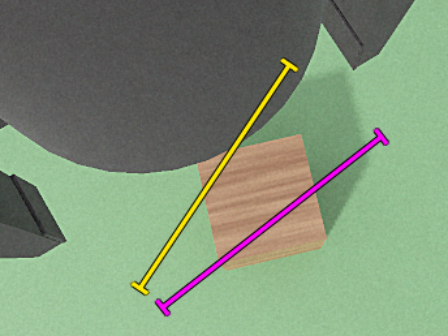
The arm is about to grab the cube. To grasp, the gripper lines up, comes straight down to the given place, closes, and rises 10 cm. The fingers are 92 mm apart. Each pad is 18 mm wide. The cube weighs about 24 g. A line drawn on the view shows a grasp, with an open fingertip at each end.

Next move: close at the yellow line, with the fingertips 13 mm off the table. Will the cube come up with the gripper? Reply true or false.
false
